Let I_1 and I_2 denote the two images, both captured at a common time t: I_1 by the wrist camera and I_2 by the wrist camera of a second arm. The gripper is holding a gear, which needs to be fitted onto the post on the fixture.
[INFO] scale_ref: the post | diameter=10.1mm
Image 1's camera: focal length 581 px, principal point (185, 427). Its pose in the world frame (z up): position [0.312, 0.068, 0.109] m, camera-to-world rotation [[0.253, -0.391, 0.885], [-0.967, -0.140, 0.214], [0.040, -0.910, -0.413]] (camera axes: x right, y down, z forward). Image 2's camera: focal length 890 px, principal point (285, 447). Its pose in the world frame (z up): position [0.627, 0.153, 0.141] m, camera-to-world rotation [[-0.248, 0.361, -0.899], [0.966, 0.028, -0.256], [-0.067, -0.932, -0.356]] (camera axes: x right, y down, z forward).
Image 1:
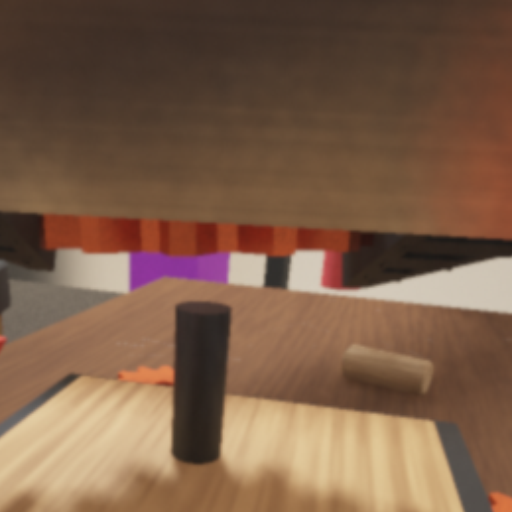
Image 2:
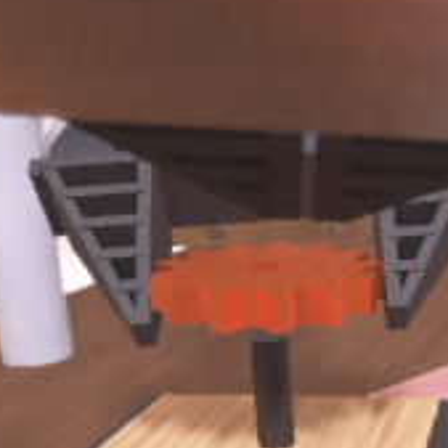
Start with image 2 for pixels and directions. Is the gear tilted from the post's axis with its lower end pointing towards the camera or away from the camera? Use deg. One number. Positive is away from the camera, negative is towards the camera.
4
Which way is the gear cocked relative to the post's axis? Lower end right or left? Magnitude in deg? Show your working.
Lower end at (267, 300)
10 mm back along its center line: (265, 259)
If it were straight, that would be at (263, 259)
The difference has a component of 1.6 px right
At about 4.09 px/mm, that's 1.6 / 4.09 = 0.4 mm
Its rear end leans asin(0.4 / 10) = 2° that way, so its lower end points left
Final answer: left, 2°
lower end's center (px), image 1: (204, 243)
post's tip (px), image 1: (203, 307)
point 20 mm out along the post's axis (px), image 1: (210, 186)
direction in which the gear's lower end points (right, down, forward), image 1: [0.00, 0.93, 0.36]
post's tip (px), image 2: (268, 337)
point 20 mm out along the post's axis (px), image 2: (262, 259)
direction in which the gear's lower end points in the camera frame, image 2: [0.02, 0.91, 0.41]
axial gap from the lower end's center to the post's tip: 10.5 mm
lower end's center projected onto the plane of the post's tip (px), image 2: (270, 341)
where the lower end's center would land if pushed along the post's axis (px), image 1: (201, 302)
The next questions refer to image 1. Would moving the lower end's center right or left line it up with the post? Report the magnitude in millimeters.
right, 0.5 mm
